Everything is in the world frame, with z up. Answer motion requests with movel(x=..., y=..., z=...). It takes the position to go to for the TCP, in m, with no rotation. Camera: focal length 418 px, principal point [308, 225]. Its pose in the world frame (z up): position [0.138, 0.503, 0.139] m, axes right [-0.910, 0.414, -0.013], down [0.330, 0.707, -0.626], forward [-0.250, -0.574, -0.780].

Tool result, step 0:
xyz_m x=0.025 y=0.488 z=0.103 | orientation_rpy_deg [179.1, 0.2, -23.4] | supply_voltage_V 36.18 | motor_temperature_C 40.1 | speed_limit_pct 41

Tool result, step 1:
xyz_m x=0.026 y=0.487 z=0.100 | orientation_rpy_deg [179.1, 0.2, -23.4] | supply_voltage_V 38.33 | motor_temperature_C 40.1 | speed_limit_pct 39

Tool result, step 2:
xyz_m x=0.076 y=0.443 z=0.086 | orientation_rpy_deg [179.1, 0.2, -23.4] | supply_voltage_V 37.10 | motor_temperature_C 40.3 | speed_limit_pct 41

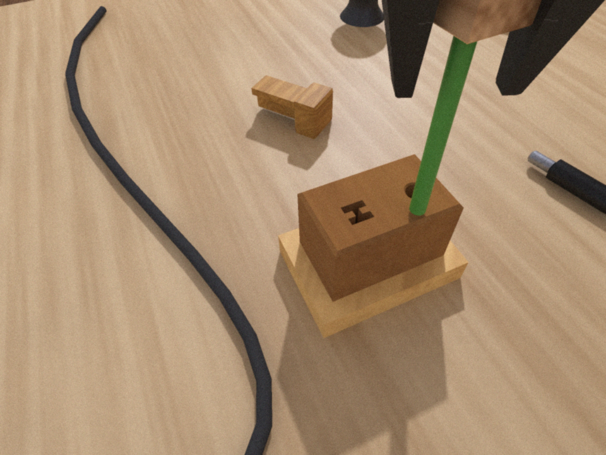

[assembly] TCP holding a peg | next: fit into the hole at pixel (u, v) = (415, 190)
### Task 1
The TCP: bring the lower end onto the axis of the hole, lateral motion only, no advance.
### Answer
movel(x=0.071, y=0.436, z=0.086)
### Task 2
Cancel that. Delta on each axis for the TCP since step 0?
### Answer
x=0.051 y=-0.045 z=-0.017
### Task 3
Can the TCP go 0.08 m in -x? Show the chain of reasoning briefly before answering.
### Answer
Now at x=0.076 y=0.443 z=0.086
Move by x=-0.080 y=0.000 z=0.000
x: 0.076 - 0.080 = -0.004
y: 0.443 + 0.000 = 0.443
z: 0.086 + 0.000 = 0.086
Answer: movel(x=-0.004, y=0.443, z=0.086)
